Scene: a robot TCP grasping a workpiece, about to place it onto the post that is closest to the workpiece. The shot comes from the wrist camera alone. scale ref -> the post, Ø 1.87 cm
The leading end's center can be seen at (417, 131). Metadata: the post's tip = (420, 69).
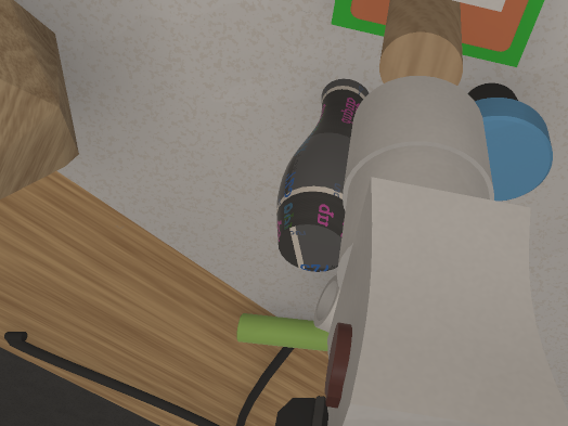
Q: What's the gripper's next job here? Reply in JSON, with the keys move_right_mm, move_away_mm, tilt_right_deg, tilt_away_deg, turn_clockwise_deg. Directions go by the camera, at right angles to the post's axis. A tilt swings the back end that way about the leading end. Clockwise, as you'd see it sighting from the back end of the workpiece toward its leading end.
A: {"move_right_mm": -0.1, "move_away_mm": 1.2, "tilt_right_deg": -2, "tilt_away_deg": 1, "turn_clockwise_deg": 0}
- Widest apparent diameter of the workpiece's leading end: 131 px
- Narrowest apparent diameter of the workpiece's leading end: 105 px
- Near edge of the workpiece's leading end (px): (421, 74)
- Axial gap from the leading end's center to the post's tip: 24.5 mm
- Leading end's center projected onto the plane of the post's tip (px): (421, 64)
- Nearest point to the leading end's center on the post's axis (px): (416, 136)
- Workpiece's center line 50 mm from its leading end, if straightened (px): (404, 369)
